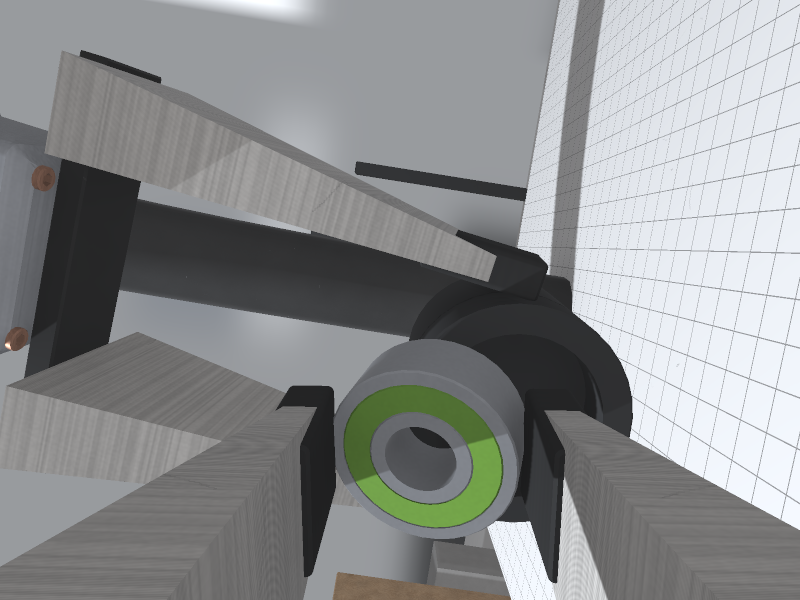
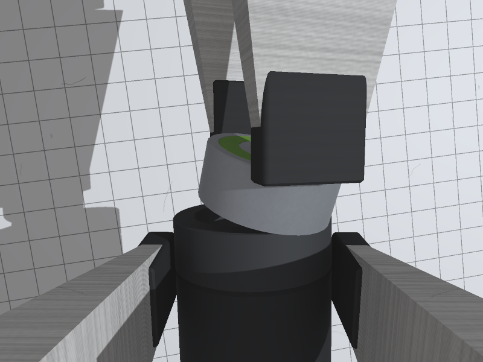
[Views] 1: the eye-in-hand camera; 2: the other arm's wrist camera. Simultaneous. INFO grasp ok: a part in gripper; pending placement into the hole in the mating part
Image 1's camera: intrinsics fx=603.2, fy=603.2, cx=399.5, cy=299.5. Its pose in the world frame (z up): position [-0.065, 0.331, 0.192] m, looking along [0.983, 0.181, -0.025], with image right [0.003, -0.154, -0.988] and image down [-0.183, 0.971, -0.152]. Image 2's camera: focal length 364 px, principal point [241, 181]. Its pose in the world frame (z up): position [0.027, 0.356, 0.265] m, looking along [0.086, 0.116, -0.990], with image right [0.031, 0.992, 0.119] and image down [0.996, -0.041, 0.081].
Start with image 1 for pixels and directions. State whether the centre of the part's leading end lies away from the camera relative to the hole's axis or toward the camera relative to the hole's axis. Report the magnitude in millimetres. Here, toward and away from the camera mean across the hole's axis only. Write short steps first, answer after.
Image 1: leading end at [438, 419], hole at [516, 417]
Image 2: leading end at [263, 202], hole at [251, 212]
Let g be the gap along the axis, d the offset away from image 1's camera, and s the offset to the right in image 1
s ≈ -14.2 mm
In image 1 it looks -4.5 mm out along the axis: 0.39 g + 0.91 d + 0.14 s = -4.5
In image 2 it looks 2.4 mm out along the axis: 0.98 g + 0.11 d + 0.18 s = 2.4
Solving: g = 5.6 mm, d = -5.2 mm
Final answer: toward, 5.2 mm

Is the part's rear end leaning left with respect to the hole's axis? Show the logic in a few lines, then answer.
Leading end at [438, 419]
10 mm back along its center line: [424, 450]
If it were straight, that would be at [439, 442]
The difference has a component of 17.0 px left
At about 5.96 px/mm, that's 17.0 / 5.96 = 2.9 mm
Its rear end leans asin(2.9 / 10) = 17° that way, so its leading end points right
Final answer: yes

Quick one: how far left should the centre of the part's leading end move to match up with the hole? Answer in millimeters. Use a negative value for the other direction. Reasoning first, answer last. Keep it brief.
Leading end at [438, 419], hole at [516, 417]
Gap along the axis ≈ 5.6 mm
Pushed straight in, it lands at [437, 408]
Its miss has a component of 74.6 px left
Scale that way ≈ 5.24 px/mm
Offset = 74.6 / 5.24 = 14.2 mm
Final answer: -14.2

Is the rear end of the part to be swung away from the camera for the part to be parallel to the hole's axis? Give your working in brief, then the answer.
Leading end at [438, 419]
10 mm back along its center line: [424, 450]
If it were straight, that would be at [439, 442]
The difference has a component of 5.8 px away from the camera
At about 5.66 px/mm, that's 5.8 / 5.66 = 1.0 mm
Its rear end leans asin(1.0 / 10) = 6° that way, so its leading end points toward the camera
Final answer: no

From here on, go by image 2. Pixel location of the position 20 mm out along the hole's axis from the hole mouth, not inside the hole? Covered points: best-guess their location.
[250, 142]

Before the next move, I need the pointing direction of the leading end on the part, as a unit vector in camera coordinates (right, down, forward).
[-0.20, 0.93, 0.31]

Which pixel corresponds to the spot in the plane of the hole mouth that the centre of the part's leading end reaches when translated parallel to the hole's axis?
[264, 225]
